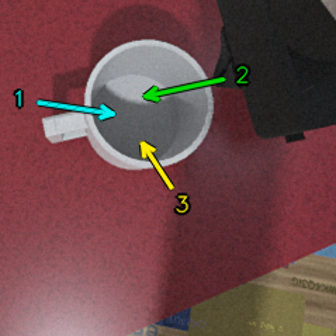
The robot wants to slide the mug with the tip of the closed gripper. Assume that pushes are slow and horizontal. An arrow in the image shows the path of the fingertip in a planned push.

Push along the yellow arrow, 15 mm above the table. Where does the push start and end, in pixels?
From (171, 187) to (142, 143)

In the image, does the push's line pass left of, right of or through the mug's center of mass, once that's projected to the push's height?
Through it

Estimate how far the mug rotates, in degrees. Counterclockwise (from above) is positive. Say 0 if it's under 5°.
0
